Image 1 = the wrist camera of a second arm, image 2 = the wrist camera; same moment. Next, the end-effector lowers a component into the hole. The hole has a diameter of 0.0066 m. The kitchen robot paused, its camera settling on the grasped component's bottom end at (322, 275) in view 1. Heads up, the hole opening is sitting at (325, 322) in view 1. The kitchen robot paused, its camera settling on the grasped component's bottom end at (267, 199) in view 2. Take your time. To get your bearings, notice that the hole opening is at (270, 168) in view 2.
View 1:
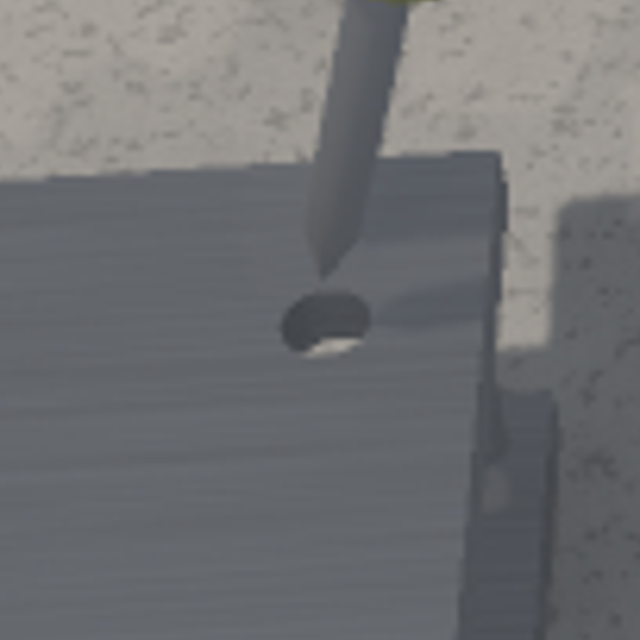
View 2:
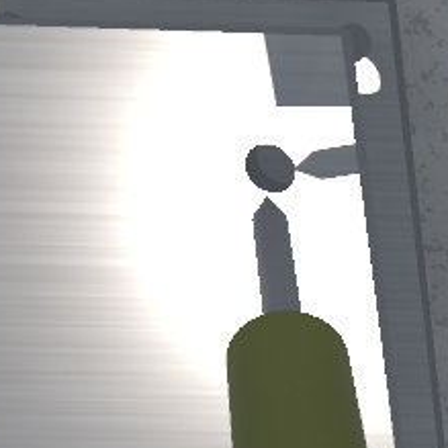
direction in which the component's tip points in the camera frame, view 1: [-0.26, 0.52, 0.81]
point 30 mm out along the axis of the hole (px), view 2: (191, 238)
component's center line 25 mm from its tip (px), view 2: (279, 293)
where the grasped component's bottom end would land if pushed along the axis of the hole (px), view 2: (282, 184)
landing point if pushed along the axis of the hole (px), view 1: (340, 342)

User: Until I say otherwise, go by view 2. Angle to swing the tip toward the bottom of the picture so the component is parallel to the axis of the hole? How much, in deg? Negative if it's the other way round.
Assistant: 10

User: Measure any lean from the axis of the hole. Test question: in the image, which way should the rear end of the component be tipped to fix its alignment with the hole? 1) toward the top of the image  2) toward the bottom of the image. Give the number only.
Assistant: 1

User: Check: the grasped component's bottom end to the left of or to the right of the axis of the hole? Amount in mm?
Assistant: 1 mm right

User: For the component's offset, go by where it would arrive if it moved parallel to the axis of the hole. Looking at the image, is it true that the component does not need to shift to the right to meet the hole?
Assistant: Yes

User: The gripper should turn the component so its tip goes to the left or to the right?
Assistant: So the tip goes to the right.

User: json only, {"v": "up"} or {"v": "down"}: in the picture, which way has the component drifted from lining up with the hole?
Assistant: {"v": "down"}

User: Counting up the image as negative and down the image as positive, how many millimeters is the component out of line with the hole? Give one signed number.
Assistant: +2 mm
